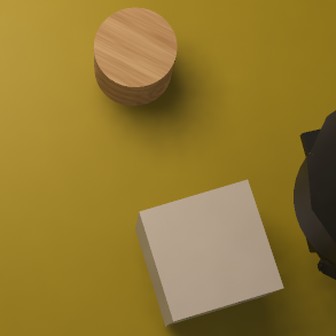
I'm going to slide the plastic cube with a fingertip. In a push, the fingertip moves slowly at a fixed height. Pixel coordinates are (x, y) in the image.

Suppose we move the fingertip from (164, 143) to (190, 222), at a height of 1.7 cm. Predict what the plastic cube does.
It slides along with almost no turn.
